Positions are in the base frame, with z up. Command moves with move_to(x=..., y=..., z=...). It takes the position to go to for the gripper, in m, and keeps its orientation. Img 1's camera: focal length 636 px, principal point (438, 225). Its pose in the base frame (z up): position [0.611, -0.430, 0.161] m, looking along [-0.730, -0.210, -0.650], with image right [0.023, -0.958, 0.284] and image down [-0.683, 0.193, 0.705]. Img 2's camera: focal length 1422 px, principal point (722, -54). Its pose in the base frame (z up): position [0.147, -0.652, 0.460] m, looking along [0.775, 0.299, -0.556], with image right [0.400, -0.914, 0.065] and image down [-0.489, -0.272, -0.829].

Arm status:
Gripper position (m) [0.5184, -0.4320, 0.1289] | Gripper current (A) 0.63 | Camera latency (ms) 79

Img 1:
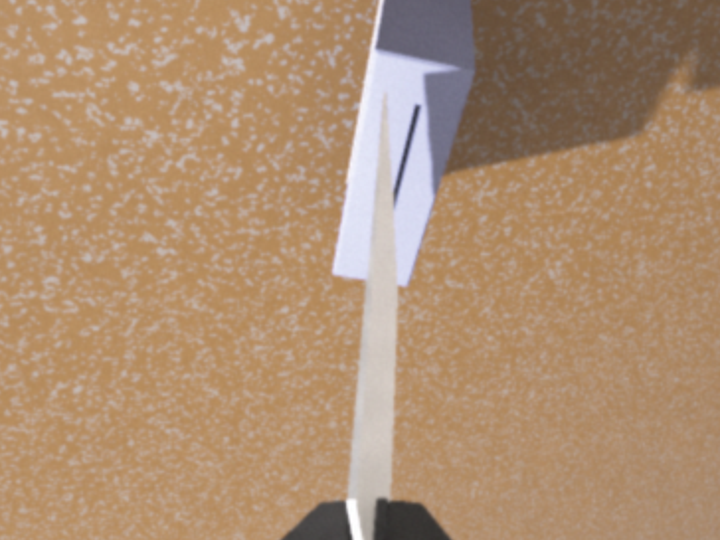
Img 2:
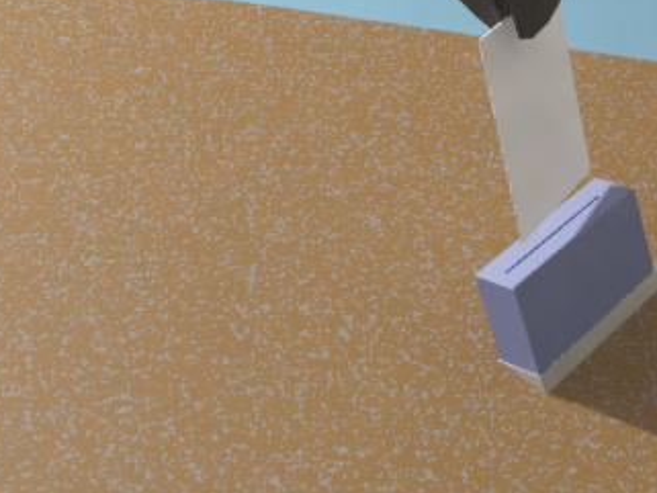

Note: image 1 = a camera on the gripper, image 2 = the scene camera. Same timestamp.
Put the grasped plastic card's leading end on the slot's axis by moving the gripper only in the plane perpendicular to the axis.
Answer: move_to(x=0.5114, y=-0.4321, z=0.1294)
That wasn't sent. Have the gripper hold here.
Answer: move_to(x=0.5184, y=-0.4320, z=0.1289)
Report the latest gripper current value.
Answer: 0.63 A
